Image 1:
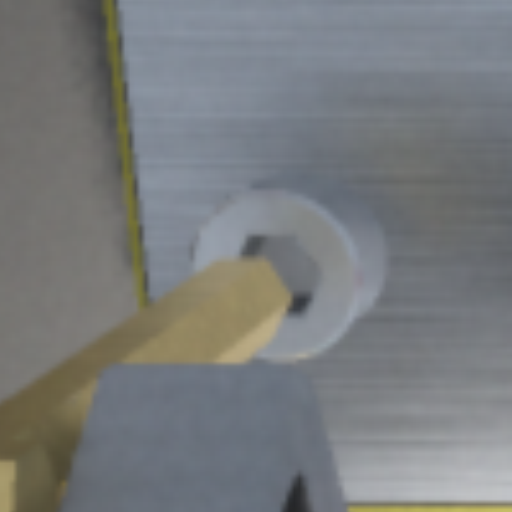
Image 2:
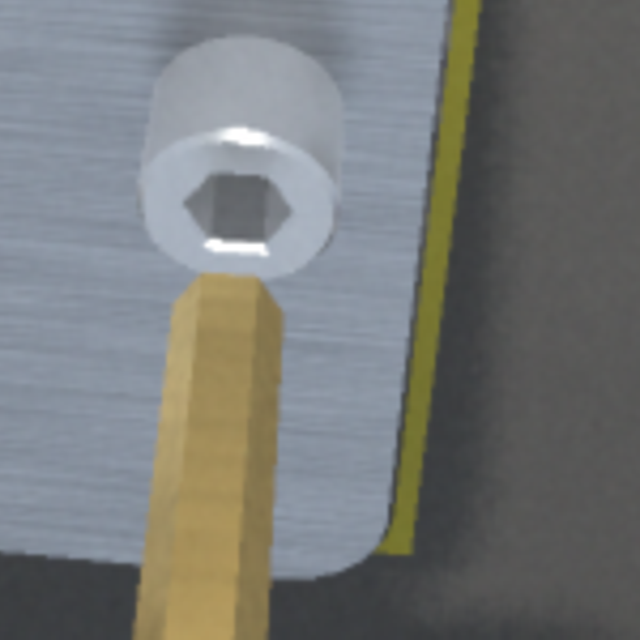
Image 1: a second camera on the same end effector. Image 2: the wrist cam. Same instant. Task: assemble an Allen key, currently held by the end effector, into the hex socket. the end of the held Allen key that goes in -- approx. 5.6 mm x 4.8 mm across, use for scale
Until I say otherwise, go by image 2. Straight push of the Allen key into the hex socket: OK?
Yes. It's lined up and straight, so guide it straight in.
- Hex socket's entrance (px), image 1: (273, 277)
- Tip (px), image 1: (247, 297)
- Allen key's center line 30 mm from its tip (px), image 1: (69, 430)
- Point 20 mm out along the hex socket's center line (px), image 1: (177, 351)
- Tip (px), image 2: (229, 303)
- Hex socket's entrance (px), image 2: (237, 212)
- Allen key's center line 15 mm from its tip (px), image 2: (205, 581)
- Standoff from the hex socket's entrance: 6.0 mm
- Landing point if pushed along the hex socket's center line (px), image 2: (237, 212)
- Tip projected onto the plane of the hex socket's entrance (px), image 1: (273, 277)
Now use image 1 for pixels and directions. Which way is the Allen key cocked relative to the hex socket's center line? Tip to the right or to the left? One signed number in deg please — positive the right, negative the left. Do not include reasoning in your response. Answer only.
0
